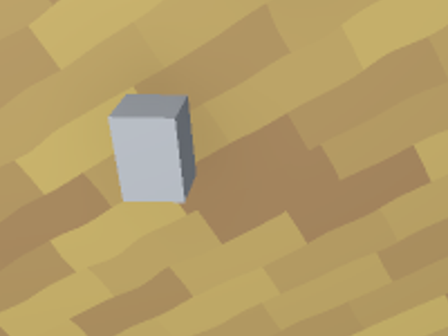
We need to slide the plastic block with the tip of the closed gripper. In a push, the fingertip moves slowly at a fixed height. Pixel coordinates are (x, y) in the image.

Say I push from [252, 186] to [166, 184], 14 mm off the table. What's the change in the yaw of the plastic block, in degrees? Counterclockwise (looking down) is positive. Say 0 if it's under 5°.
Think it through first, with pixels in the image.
In the image, it goes mostly left.
The center of mass is at [155, 147].
The push's line passes below the center of mass.
Pushing left, below the center of mass, turns it clockwise.
Answer: -44
